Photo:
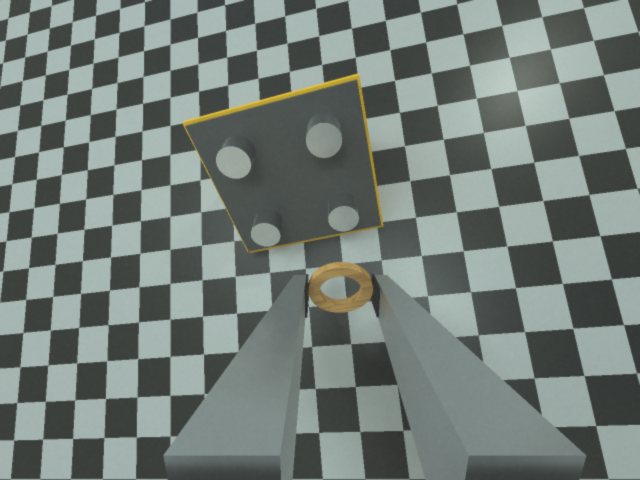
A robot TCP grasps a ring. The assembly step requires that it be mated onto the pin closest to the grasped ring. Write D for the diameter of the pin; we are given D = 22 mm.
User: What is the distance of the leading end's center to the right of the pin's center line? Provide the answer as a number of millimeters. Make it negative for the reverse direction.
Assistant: -5
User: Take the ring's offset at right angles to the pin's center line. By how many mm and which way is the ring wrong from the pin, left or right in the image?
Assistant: 5 mm left
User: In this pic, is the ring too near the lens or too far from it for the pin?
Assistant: Too near
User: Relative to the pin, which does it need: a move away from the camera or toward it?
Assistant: away
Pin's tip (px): (343, 219)
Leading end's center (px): (340, 285)
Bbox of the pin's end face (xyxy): [328, 206, 358, 231]
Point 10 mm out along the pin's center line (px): (344, 227)
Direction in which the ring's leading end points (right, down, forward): [0.00, -0.62, 0.79]
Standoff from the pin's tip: 69 mm
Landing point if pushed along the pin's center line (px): (335, 215)
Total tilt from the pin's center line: 0°
